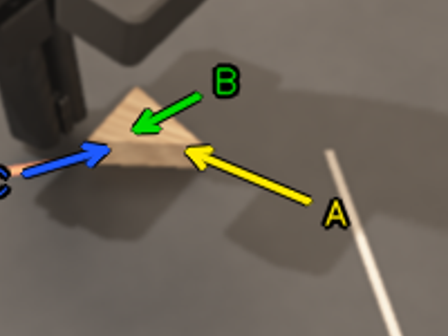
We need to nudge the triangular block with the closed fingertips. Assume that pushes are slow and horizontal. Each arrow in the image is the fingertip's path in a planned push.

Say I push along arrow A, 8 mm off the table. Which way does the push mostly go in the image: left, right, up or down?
left

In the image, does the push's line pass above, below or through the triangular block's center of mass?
Through it

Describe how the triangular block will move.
It slides along with almost no turn.
